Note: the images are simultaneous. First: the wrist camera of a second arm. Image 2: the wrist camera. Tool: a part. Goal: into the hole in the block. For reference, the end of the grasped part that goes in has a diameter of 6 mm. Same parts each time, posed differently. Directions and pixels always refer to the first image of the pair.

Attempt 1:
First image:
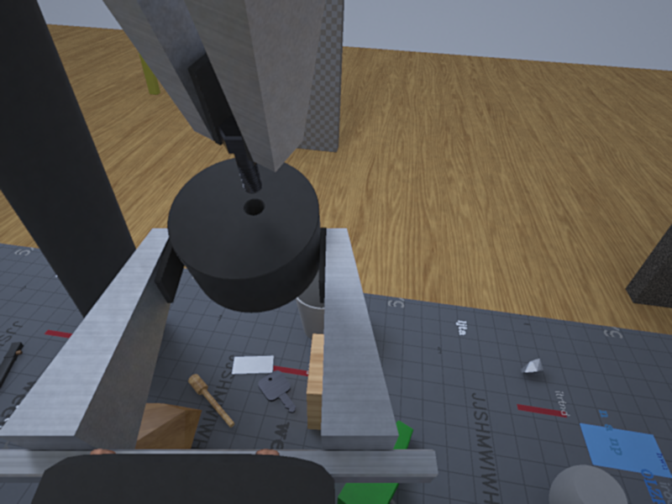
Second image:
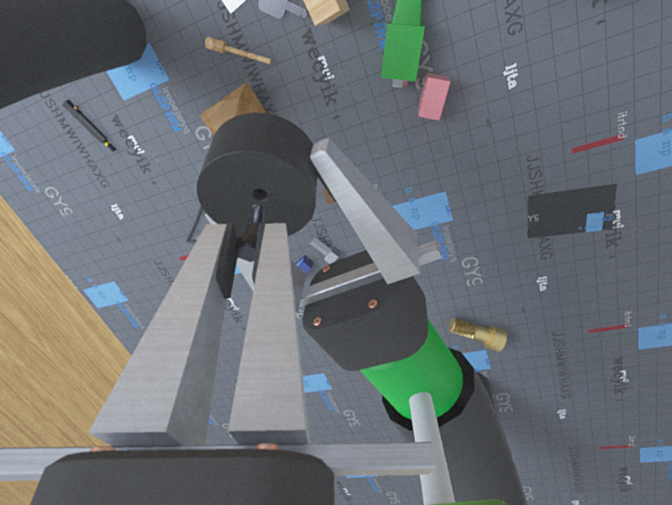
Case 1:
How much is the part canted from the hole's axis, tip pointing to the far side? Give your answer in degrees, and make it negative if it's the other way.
-2
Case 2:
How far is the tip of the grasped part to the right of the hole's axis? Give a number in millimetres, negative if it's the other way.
1.5
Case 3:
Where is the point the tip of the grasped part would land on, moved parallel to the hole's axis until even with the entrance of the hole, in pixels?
[258, 205]
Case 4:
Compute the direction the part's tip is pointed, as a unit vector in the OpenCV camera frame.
[0.01, 0.53, 0.85]
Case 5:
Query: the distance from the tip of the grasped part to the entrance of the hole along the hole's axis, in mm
10.1

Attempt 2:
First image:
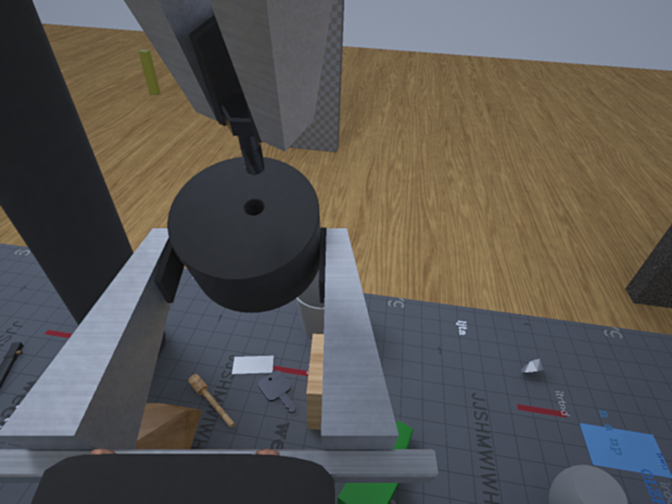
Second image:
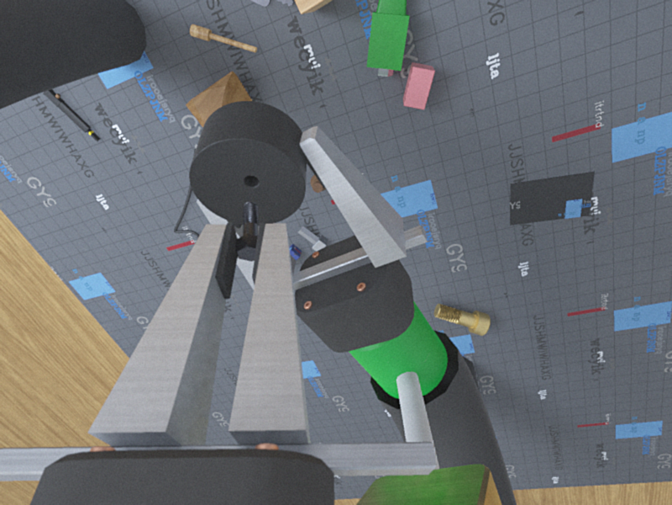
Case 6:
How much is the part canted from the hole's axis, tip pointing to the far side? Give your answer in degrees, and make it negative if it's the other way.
5
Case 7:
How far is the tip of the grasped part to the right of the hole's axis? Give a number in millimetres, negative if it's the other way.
3.7
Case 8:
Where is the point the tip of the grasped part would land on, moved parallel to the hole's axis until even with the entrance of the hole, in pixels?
[264, 204]
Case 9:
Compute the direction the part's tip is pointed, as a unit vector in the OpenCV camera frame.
[-0.05, 0.43, 0.90]
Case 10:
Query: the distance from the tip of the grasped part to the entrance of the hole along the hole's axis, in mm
18.4

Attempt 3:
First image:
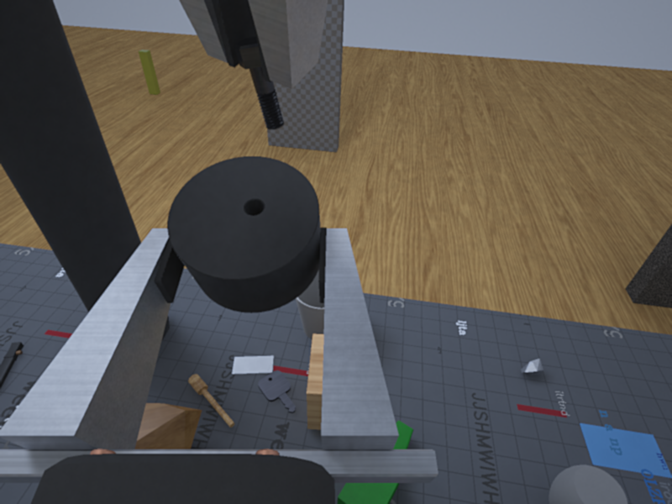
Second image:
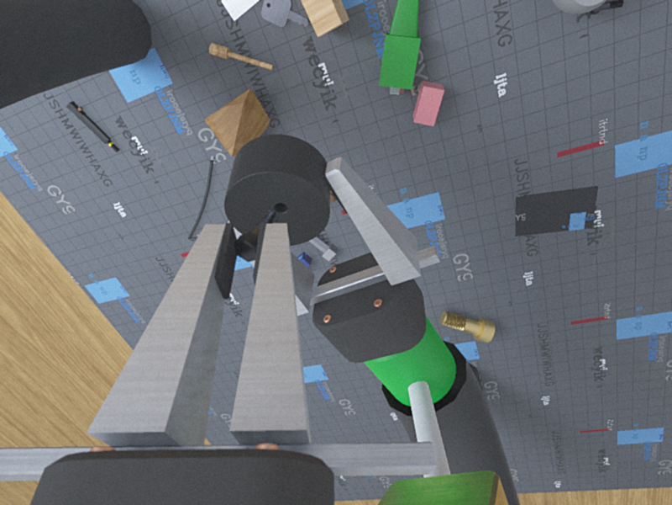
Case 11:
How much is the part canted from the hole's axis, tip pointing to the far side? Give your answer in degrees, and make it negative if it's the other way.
-20
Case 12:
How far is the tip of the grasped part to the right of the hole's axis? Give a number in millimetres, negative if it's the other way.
12.6
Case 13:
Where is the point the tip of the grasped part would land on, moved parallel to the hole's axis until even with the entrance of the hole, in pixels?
[283, 173]
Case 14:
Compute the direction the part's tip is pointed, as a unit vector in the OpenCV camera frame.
[0.16, 0.73, 0.66]
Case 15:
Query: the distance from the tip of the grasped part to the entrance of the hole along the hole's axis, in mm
22.1
